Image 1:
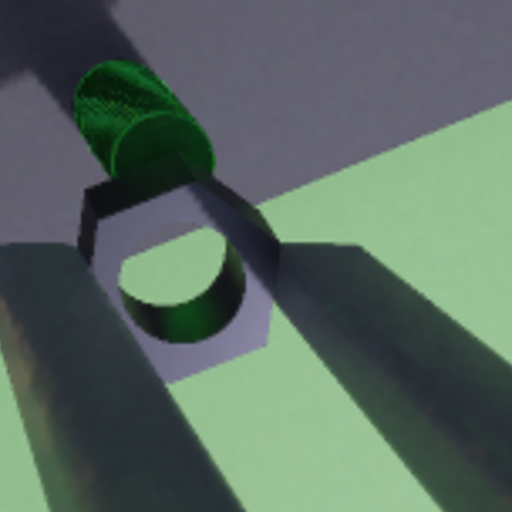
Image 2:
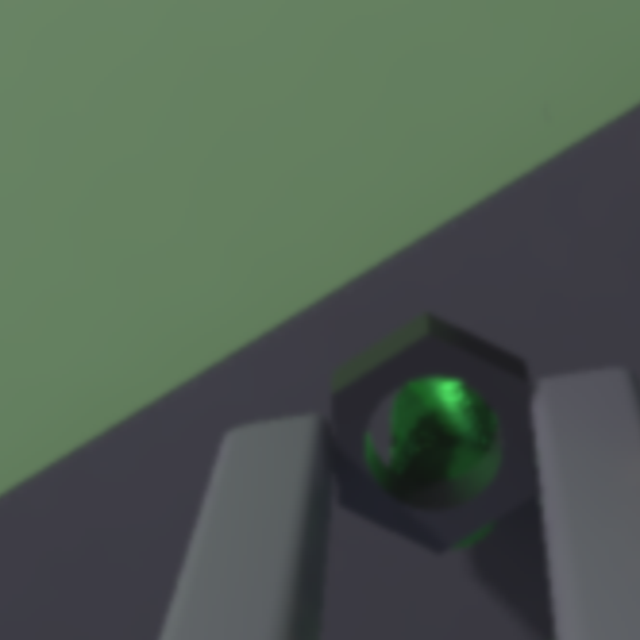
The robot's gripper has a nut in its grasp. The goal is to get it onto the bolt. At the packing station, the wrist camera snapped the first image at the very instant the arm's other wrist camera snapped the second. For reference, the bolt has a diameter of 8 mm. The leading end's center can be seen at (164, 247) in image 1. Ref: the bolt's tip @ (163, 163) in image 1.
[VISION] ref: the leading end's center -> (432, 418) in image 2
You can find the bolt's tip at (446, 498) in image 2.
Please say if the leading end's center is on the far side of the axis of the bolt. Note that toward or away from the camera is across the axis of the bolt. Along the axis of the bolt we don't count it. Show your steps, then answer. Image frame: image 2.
Image 2: leading end at (432, 418), bolt at (446, 498)
Image 1: leading end at (164, 247), bolt at (163, 163)
Let g be the gap along the axis, d the offset away from image 2's camera, and s the offset to the right in image 2
s ≈ -0.8 mm
In image 2 it looks -5.4 mm out along the axis: 0.35 g + 0.94 d + 0.01 s = -5.4
In image 1 it looks 4.7 mm out along the axis: 0.33 g - 0.66 d - 0.67 s = 4.7
Solving: g = 0.7 mm, d = -6.0 mm
Answer: No
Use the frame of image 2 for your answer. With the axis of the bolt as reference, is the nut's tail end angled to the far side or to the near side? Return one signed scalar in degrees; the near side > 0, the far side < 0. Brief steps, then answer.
Leading end at (432, 418)
10 mm back along its center line: (434, 458)
If it were straight, that would be at (432, 468)
The difference has a component of 9.7 px to the near side
At about 14.94 px/mm, that's 9.7 / 14.94 = 0.6 mm
Its tail end leans asin(0.6 / 10) = 3° that way, so its leading end points to the far side
Answer: 3
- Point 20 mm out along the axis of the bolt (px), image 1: (228, 249)
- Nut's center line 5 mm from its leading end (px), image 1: (177, 273)
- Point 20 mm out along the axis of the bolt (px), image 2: (449, 612)
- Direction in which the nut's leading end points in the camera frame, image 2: [-0.02, -0.25, 0.97]
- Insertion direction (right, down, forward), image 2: [0.00, -0.31, 0.95]
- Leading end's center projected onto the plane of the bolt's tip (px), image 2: (432, 415)
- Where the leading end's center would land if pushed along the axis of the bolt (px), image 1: (163, 244)
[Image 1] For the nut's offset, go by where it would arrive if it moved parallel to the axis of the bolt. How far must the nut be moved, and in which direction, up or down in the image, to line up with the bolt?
6.0 mm up
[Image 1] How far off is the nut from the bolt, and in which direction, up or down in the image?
6.0 mm down
